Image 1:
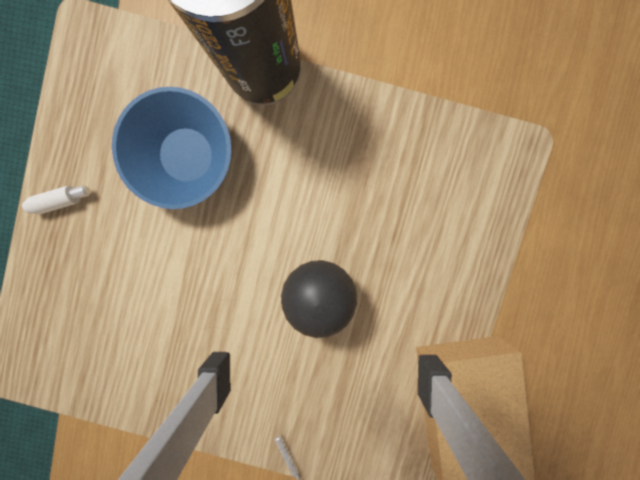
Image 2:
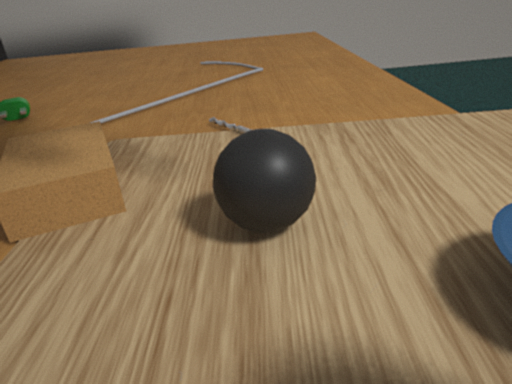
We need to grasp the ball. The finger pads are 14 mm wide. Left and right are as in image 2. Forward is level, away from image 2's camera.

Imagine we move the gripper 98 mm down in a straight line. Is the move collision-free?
Yes
